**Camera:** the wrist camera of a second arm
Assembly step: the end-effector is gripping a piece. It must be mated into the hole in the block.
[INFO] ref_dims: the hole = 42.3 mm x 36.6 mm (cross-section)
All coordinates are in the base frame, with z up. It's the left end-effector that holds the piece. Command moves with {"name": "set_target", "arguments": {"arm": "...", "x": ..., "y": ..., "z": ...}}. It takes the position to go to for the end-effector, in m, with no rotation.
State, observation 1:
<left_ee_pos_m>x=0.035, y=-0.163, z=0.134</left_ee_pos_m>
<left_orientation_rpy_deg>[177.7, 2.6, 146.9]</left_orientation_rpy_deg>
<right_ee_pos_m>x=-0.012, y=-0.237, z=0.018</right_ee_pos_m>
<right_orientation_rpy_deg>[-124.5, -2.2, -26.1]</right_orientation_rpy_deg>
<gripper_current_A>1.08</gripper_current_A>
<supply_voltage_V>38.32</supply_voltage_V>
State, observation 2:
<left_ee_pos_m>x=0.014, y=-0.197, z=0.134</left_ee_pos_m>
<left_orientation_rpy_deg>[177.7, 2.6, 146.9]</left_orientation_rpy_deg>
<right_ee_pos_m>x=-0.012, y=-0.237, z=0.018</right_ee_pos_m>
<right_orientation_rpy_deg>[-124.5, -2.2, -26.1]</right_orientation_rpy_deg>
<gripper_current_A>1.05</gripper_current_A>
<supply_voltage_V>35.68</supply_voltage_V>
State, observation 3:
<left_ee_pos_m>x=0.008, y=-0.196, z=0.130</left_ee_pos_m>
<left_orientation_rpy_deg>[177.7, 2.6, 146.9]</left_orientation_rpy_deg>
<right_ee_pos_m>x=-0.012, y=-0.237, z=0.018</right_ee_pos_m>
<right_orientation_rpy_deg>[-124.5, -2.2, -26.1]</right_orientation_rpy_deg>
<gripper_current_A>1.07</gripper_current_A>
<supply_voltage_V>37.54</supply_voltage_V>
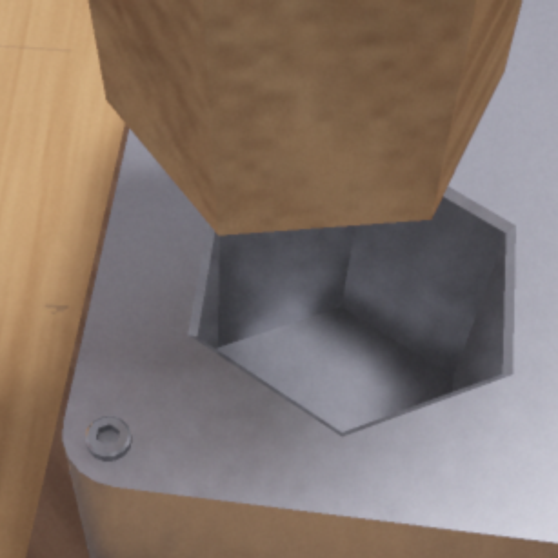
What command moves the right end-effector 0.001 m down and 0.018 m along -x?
{"name": "set_target", "arguments": {"arm": "right", "x": -0.030, "y": -0.237, "z": 0.017}}
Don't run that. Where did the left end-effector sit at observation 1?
x=0.035, y=-0.163, z=0.134
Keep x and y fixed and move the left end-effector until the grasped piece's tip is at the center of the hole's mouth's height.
{"name": "set_target", "arguments": {"arm": "left", "x": 0.008, "y": -0.196, "z": 0.100}}
